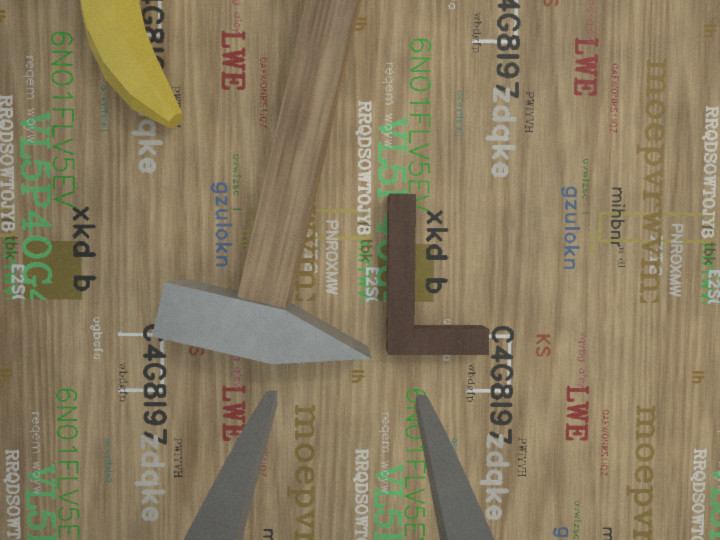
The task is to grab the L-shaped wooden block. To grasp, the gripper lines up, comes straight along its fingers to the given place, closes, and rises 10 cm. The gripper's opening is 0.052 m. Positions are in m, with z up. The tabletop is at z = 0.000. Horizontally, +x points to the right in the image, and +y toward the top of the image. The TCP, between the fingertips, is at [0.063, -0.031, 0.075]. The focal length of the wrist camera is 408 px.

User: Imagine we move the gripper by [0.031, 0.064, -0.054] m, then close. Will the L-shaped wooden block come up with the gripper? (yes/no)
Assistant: no

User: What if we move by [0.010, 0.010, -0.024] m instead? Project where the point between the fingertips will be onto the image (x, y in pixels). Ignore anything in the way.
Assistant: [369, 355]

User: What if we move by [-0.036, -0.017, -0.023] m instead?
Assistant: [263, 419]

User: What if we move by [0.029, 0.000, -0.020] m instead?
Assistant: [416, 381]

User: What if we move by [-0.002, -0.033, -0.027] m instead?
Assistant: [343, 450]
